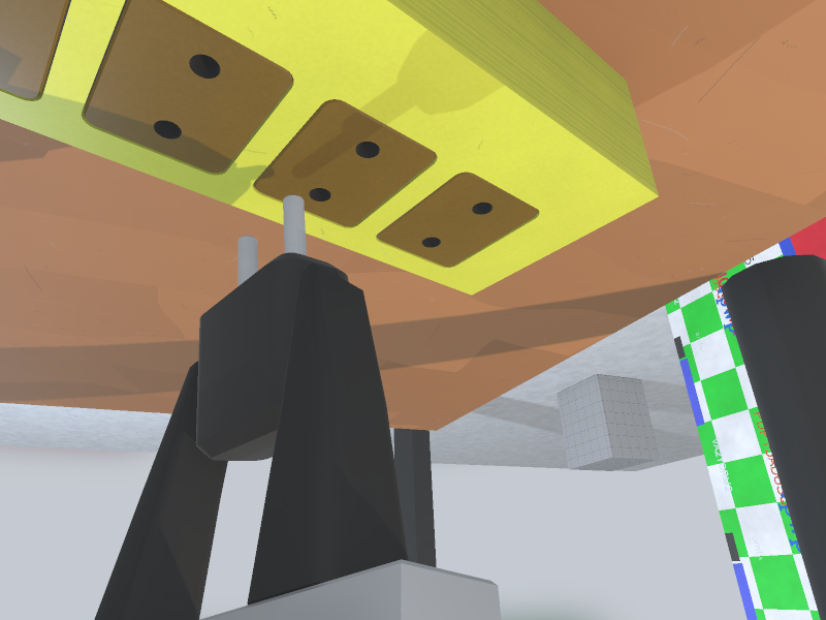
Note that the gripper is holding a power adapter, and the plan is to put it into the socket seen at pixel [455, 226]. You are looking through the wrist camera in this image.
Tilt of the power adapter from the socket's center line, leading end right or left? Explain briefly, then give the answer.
Leading end at [269, 220]
30 mm back along its center line: [272, 346]
If it were straight, that would be at [258, 345]
The difference has a component of 12.8 px right
At about 5.09 px/mm, that's 12.8 / 5.09 = 2.5 mm
Its tail end leans asin(2.5 / 30) = 5° that way, so its leading end points left
Final answer: left
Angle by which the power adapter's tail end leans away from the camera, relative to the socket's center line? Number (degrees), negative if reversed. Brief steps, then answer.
Leading end at [269, 220]
30 mm back along its center line: [272, 346]
If it were straight, that would be at [258, 345]
The difference has a component of 2.0 px away from the camera
At about 2.07 px/mm, that's 2.0 / 2.07 = 1.0 mm
Its tail end leans asin(1.0 / 30) = 2° that way, so its leading end points toward the camera
Final answer: 2
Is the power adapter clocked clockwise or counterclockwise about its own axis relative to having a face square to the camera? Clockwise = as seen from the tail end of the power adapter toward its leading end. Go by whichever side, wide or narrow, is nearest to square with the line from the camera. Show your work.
Across its leading end, its midline runs from [261, 217] to [277, 223]
Square to the camera, that would run from [259, 220] to [279, 220]
So it's rolled about 32° clockwise
Final answer: clockwise
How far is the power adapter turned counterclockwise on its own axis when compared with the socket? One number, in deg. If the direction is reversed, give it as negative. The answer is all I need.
-4
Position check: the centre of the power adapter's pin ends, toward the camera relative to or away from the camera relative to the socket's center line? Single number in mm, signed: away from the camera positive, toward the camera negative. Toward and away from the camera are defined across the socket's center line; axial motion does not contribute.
-14.4
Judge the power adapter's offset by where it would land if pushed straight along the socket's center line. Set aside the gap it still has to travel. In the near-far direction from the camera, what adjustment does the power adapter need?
Move it farther from the camera.
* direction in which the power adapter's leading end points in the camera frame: [-0.12, -0.91, 0.40]
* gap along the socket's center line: 8.4 mm
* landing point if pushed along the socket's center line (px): [272, 189]
